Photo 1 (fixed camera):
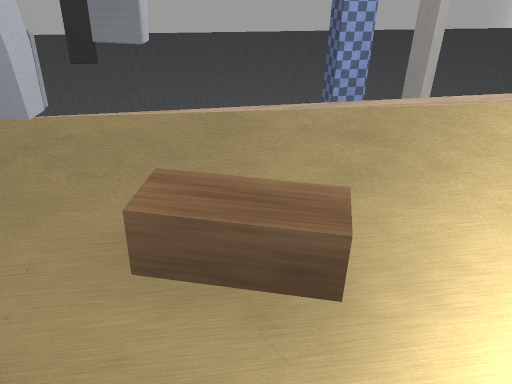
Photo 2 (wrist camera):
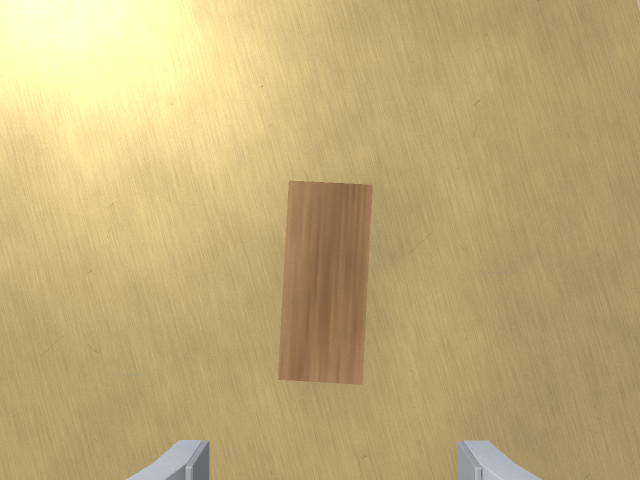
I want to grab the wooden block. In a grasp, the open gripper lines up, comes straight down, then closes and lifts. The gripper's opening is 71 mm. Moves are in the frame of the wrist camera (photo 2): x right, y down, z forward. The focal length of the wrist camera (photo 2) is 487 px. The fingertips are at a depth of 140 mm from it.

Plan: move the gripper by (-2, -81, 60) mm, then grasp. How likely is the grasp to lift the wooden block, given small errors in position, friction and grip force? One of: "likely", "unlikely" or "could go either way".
likely
